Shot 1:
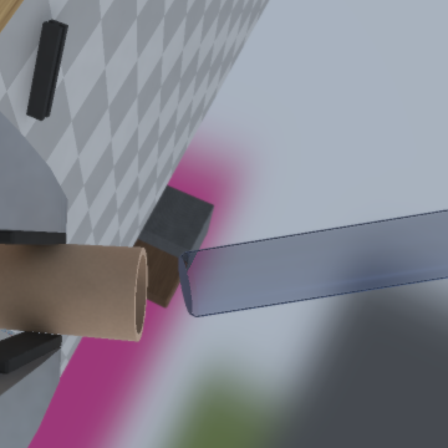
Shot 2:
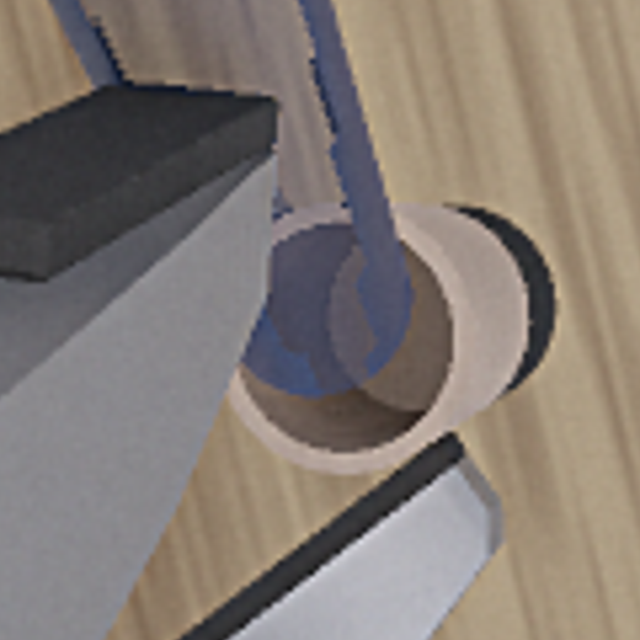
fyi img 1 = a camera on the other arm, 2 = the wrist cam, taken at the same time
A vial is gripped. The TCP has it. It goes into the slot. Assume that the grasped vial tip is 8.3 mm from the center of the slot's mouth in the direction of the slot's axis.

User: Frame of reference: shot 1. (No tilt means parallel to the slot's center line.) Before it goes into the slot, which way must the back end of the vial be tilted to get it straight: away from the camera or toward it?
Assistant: The back end must be tilted 12° toward the camera.

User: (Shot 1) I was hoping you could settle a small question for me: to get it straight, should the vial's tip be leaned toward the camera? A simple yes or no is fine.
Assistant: No

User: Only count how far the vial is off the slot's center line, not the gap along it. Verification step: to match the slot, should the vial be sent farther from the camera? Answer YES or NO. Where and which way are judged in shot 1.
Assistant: NO

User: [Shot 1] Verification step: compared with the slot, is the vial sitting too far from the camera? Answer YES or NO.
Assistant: YES

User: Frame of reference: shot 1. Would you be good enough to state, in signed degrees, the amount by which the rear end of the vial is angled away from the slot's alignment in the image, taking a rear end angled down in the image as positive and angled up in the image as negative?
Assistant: -13°

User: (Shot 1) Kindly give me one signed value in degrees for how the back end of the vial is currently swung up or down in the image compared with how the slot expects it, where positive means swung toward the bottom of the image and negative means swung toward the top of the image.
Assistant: -13°
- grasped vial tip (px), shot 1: (185, 285)
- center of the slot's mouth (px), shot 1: (141, 294)
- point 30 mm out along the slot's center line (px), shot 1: (303, 305)
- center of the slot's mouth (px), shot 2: (342, 336)
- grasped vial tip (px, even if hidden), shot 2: (317, 303)
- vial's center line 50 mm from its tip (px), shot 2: (209, 33)
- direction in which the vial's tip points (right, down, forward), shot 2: [0.13, 0.50, 0.86]
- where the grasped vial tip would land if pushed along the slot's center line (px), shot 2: (337, 299)
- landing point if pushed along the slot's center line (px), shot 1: (142, 282)

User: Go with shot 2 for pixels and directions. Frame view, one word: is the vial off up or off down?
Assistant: up

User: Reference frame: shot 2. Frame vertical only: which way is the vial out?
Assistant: Toward the top

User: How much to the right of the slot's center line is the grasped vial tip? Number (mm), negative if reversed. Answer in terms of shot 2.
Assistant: -0.4
